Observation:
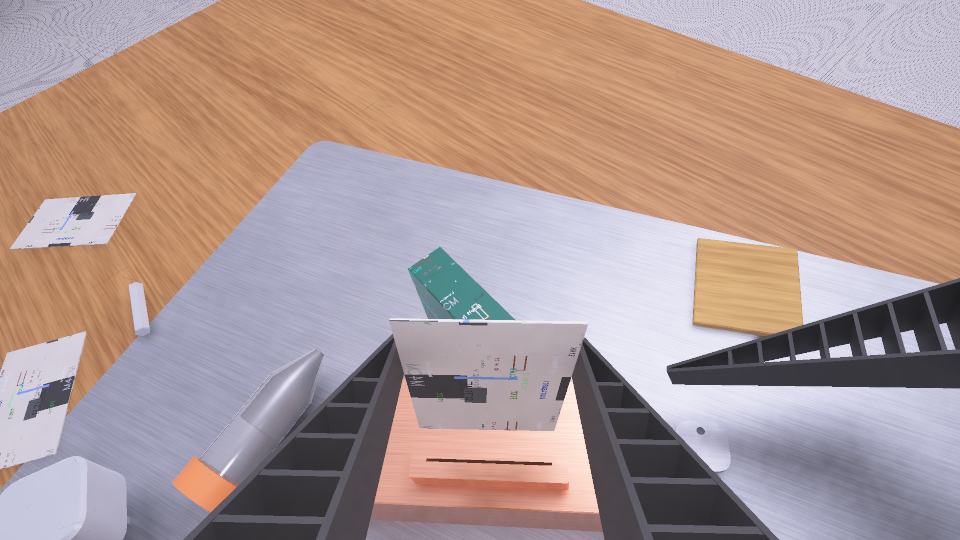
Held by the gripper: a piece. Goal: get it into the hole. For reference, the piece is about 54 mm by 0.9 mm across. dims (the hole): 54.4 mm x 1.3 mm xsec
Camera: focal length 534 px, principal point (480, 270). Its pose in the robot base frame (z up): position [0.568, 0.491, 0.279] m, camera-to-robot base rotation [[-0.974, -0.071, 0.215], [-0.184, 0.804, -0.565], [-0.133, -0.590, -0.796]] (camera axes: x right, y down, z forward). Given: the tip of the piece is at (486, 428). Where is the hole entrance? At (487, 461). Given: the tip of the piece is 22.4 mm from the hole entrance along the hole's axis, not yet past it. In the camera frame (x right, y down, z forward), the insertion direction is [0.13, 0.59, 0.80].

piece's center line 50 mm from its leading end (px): (487, 376)
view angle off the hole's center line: 18 deg
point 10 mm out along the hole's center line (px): (485, 454)
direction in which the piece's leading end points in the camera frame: [0.01, 0.58, 0.81]
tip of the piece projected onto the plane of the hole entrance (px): (493, 447)
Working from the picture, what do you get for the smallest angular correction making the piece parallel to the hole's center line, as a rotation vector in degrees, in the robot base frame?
[0, 7, 0]
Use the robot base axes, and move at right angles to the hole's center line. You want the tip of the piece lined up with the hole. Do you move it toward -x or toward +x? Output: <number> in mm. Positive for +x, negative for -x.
1.1
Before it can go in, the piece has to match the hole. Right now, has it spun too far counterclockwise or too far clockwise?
counterclockwise
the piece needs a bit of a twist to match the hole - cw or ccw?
cw
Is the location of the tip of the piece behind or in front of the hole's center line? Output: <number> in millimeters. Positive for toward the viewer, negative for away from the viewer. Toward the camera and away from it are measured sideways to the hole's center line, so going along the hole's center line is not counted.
-5.1
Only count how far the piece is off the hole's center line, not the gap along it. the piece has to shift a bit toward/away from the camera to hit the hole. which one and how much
toward, 5.1 mm
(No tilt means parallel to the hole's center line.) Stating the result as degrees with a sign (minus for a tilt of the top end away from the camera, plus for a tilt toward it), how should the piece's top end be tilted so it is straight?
-3°
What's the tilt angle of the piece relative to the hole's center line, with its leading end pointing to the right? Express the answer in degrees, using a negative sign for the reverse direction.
-7
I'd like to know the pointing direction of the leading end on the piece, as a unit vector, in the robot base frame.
[0.13, 0.01, -0.99]
